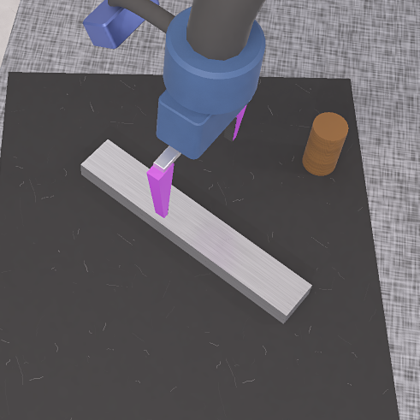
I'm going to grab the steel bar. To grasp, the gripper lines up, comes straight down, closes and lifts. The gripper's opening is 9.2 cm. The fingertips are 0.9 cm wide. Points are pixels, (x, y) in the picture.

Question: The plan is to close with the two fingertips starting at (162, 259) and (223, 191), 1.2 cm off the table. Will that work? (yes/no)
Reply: yes
